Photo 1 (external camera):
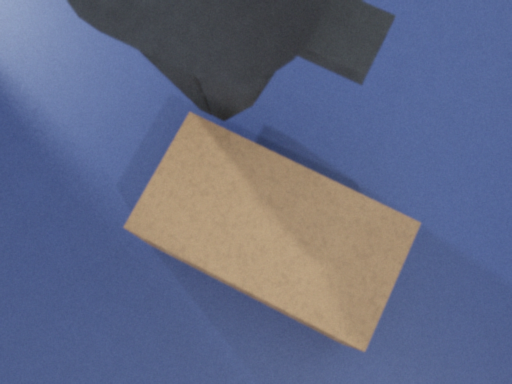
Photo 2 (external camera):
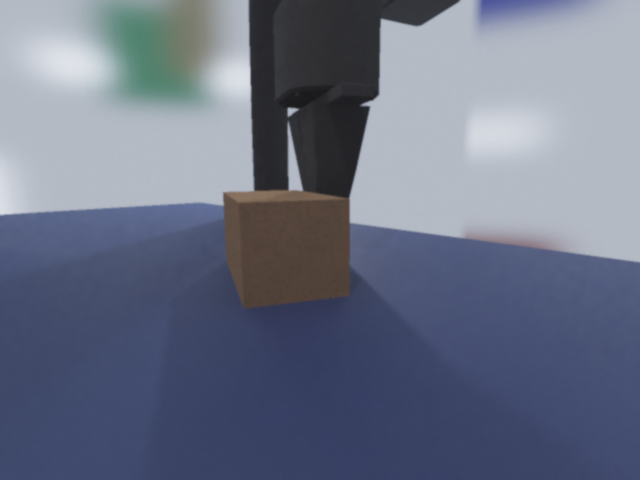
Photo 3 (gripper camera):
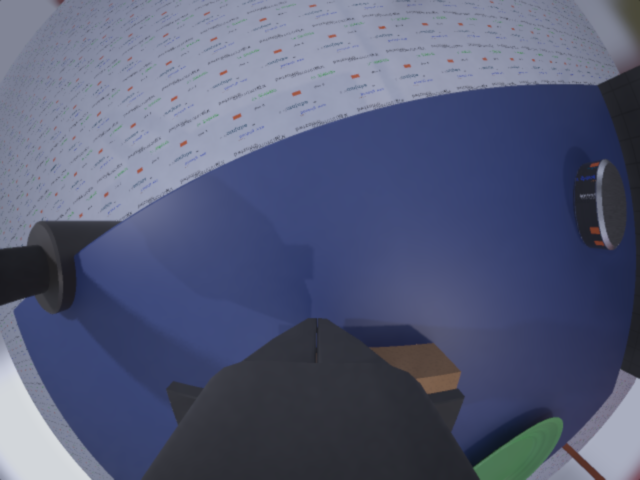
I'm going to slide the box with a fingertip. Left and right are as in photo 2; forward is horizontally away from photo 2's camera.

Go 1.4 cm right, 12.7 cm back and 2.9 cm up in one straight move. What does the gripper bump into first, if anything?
The box
